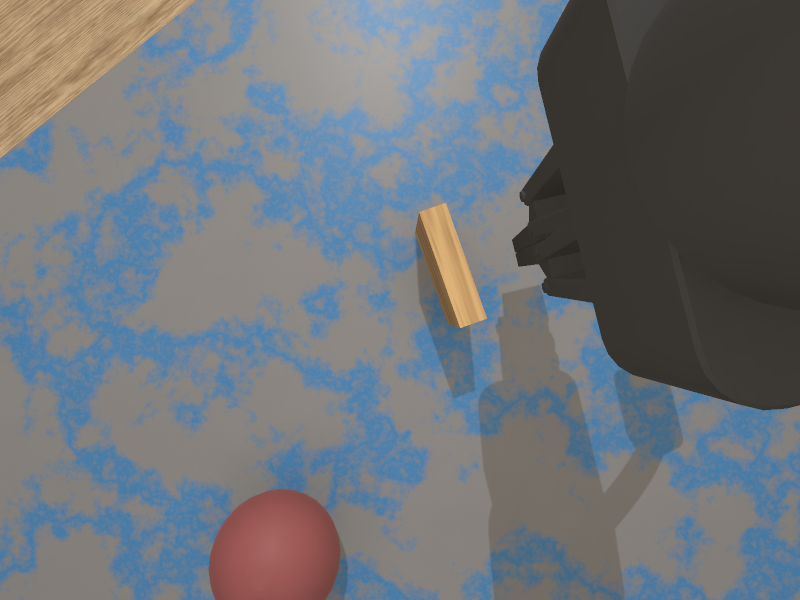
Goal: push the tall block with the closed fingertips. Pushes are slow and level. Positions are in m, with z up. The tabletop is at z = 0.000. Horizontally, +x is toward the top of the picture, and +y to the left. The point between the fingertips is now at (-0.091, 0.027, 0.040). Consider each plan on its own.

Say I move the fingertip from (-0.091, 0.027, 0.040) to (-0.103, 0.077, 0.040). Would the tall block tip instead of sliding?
Yes.

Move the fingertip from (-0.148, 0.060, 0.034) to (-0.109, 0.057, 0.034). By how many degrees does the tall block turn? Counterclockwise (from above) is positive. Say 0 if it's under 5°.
15

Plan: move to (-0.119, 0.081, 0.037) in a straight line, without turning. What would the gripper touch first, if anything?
The tall block

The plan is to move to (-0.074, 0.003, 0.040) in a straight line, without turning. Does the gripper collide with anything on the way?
No.

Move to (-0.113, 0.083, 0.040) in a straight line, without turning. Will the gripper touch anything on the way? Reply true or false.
true

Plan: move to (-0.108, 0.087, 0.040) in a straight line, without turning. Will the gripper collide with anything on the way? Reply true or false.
true
